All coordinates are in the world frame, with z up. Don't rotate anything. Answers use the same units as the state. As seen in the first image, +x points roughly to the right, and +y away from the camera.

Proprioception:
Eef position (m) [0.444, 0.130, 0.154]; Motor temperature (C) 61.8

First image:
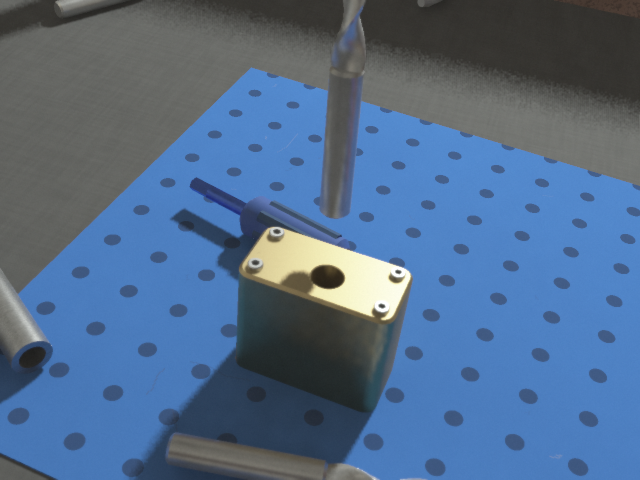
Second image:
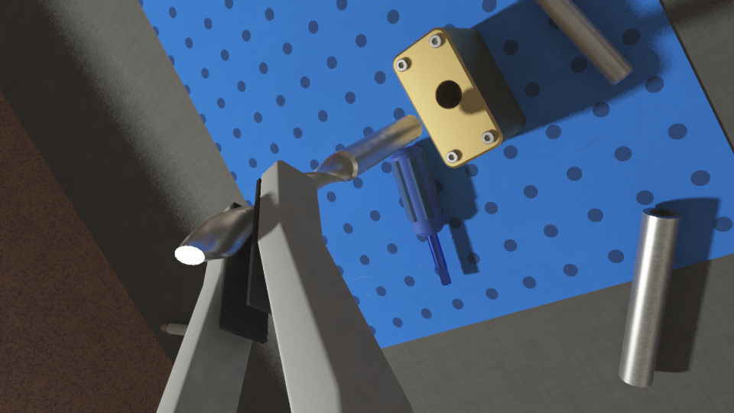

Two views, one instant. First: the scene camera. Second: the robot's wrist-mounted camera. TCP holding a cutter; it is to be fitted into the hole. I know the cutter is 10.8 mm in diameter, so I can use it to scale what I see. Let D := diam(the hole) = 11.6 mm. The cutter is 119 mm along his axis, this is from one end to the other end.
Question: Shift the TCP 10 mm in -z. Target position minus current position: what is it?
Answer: [0.000, 0.000, -0.010]

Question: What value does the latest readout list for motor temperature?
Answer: 61.8 C

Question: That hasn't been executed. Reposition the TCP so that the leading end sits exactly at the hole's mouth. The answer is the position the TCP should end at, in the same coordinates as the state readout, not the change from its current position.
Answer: [0.442, 0.114, 0.138]
